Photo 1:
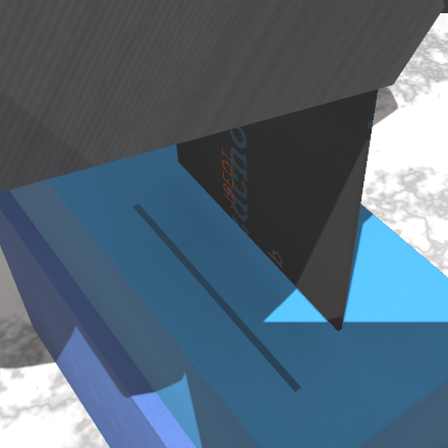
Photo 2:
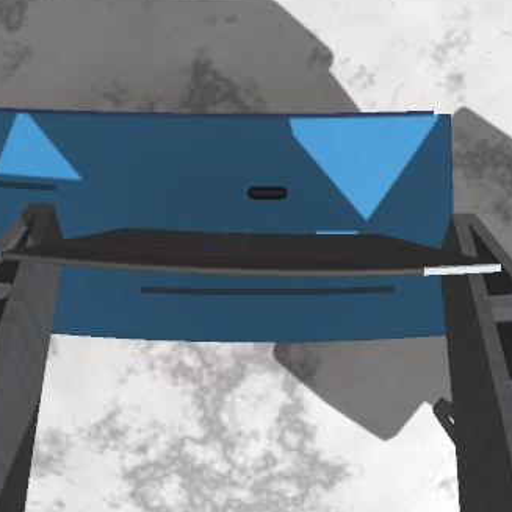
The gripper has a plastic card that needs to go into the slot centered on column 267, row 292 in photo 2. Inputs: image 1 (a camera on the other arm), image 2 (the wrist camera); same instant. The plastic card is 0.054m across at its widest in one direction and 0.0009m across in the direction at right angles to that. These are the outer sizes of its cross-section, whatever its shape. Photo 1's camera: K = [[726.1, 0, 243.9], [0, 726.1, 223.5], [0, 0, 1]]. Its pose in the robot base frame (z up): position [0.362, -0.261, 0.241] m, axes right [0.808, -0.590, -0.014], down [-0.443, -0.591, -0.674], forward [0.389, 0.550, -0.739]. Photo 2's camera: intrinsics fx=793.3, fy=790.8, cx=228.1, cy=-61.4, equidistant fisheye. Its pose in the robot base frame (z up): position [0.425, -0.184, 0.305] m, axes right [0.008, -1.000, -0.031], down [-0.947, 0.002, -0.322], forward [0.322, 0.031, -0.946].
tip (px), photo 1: (251, 237)
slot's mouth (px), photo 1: (208, 287)
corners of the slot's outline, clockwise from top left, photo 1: (134, 208), (140, 205), (298, 383), (291, 388)
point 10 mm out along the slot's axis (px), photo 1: (205, 253)
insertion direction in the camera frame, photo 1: [0.01, 0.67, 0.74]
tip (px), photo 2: (252, 235)
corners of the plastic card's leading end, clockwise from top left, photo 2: (131, 228), (372, 233), (372, 237), (131, 232)
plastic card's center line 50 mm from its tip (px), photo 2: (251, 250)
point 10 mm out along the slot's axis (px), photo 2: (267, 297)
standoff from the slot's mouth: 2.8 mm
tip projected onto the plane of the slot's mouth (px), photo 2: (252, 234)
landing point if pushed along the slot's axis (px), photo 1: (251, 246)
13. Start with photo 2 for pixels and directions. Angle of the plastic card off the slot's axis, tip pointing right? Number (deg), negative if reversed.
0
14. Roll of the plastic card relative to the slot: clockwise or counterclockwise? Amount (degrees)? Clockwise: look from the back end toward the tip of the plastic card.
clockwise, 1°
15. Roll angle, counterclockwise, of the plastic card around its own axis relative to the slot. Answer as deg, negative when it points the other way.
-1
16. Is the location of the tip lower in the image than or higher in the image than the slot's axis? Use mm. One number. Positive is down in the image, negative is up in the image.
-12.8
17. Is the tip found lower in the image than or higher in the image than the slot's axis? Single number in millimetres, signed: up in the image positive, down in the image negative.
12.8
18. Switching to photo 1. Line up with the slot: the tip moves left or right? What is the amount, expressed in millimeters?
left, 8.8 mm
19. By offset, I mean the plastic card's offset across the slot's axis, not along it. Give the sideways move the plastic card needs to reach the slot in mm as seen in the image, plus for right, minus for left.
-8.8 mm
